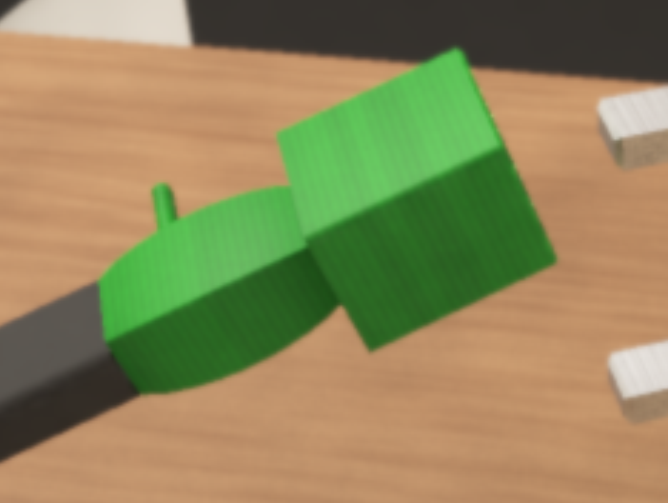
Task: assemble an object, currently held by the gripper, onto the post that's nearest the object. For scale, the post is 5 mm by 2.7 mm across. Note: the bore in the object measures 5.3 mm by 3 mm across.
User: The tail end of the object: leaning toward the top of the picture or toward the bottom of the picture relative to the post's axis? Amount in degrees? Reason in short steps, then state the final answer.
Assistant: Leading end at (508, 152)
30 mm back along its center line: (91, 349)
If it were straight, that would be at (44, 241)
The difference has a component of 118.1 px toward the bottom of the picture
At about 15.68 px/mm, that's 118.1 / 15.68 = 7.5 mm
Its tail end leans asin(7.5 / 30) = 14° that way, so its leading end points toward the top of the picture
Answer: 14 degrees down

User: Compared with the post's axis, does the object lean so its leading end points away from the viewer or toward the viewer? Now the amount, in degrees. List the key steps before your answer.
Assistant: If it were straight, the object would be seen about 81° from end-on
It's seen about 90° from end-on
Its tail end leans 90 - 81 = 9° away from the viewer, so its leading end points toward the viewer
Answer: 9 degrees toward

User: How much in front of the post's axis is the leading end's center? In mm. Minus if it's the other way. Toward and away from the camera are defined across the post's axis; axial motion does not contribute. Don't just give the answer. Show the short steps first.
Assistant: Leading end at (508, 152), post at (606, 135)
Gap along the axis ≈ 6.8 mm
Pushed straight on, it lands at (606, 134)
Its miss has a component of 0.2 px toward the viewer
Scale that way ≈ 3.2 px/mm
Offset = 0.2 / 3.2 = 0.1 mm
Answer: +0.1
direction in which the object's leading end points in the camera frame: [0.90, -0.42, 0.09]
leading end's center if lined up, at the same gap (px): (509, 154)
